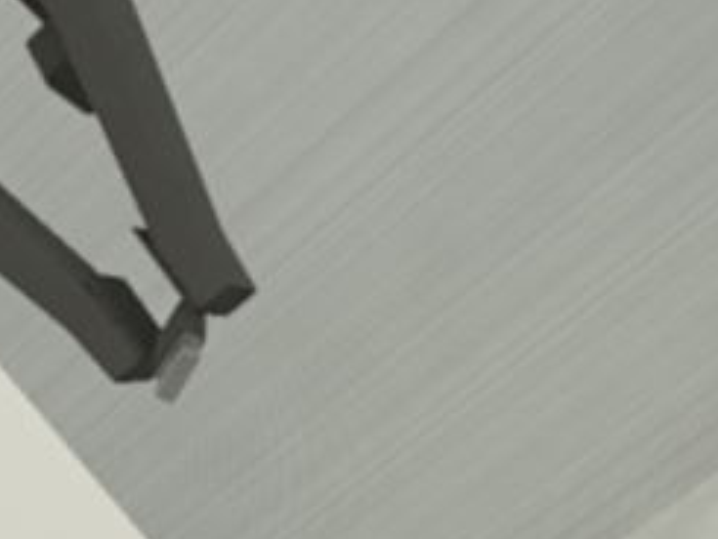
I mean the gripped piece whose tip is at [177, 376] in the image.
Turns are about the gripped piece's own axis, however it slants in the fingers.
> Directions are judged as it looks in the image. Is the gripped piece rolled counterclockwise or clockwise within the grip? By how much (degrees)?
Counterclockwise, 18°
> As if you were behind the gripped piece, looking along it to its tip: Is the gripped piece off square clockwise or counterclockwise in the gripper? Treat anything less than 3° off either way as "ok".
Clockwise
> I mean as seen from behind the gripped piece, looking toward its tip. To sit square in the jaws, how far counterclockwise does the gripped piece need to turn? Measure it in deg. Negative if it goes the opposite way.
18
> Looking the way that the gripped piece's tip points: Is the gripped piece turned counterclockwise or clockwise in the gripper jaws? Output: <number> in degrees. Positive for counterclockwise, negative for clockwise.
-18
